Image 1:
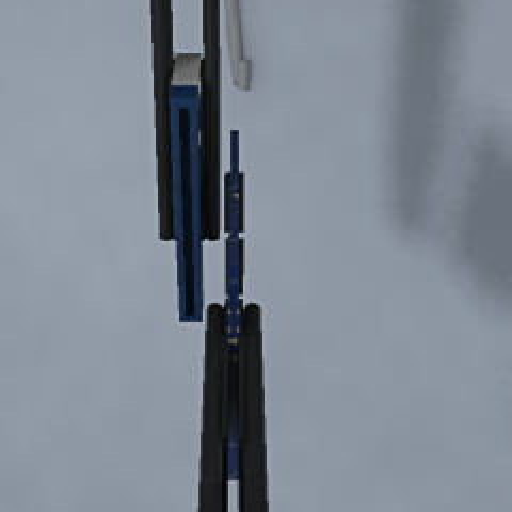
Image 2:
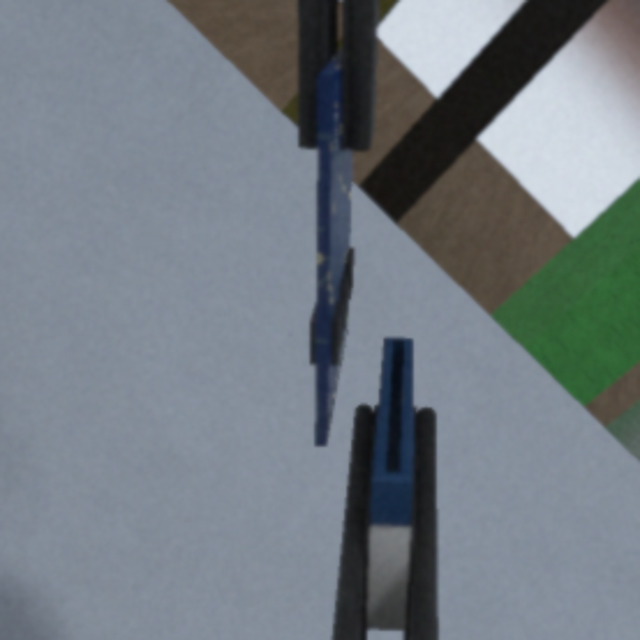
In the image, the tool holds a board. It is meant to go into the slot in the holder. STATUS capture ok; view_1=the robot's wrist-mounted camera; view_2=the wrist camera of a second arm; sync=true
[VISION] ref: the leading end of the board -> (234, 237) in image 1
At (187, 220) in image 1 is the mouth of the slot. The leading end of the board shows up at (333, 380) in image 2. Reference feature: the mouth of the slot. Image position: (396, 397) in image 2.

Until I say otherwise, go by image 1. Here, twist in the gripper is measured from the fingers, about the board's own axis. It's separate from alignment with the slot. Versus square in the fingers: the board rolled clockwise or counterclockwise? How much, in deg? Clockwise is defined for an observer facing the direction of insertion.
0°
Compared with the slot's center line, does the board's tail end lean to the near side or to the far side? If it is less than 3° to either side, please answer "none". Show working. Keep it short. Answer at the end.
Leading end at (234, 237)
30 mm back along its center line: (233, 327)
If it were straight, that would be at (234, 323)
The difference has a component of 3.3 px to the far side
At about 4.58 px/mm, that's 3.3 / 4.58 = 0.7 mm
Its tail end leans asin(0.7 / 30) = 1° that way, so its leading end points to the near side
=> none
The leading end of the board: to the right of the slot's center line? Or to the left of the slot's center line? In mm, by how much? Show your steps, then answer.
Leading end at (234, 237), slot at (187, 220)
Gap along the axis ≈ 0.7 mm
Pushed straight in, it lands at (234, 236)
Its miss has a component of 47.6 px right
Scale that way ≈ 4.95 px/mm
Offset = 47.6 / 4.95 = 9.6 mm
=> Right, 9.6 mm
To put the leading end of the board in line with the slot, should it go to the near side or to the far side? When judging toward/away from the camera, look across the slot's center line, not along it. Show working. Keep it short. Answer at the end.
Image 1: leading end at (234, 237), slot at (187, 220)
Image 2: leading end at (333, 380), slot at (396, 397)
Let g be the gap along the axis, d the offset away from image 1's camera, and s the offset to the right in image 1
s ≈ 9.6 mm
In image 1 it looks 2.7 mm out along the axis: 0.49 g + 0.87 d - 0.04 s = 2.7
In image 2 it looks 2.1 mm out along the axis: 0.91 g + 0.41 d + 0.02 s = 2.1
Solving: g = 0.7 mm, d = 3.2 mm
=> Near side
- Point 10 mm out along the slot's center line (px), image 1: (185, 245)
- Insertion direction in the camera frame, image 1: [0.00, -0.62, 0.78]
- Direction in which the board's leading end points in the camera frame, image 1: [0.00, -0.64, 0.77]
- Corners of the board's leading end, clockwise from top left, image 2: (338, 330), (348, 330), (327, 446), (314, 445)
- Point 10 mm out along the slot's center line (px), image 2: (399, 333)
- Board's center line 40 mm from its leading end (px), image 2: (338, 98)
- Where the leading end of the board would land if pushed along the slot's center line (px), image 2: (333, 384)
